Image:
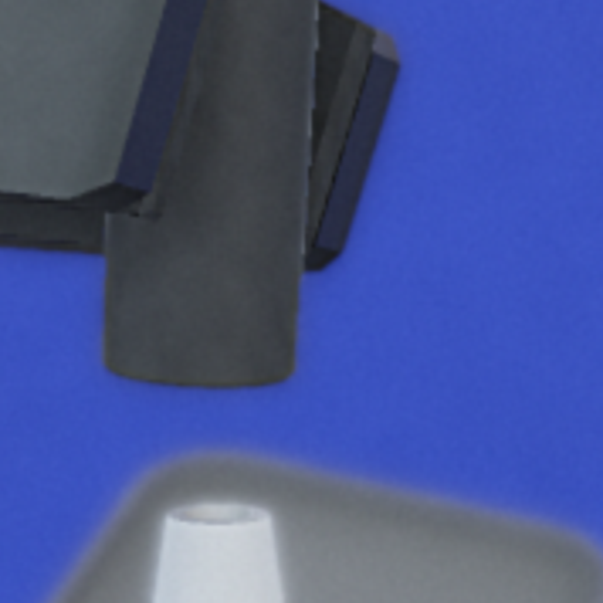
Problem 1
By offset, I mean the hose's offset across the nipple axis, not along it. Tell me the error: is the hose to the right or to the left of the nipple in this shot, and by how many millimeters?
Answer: To the left, 0.9 millimeters
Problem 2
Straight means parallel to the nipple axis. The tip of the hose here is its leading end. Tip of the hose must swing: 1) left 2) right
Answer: 2
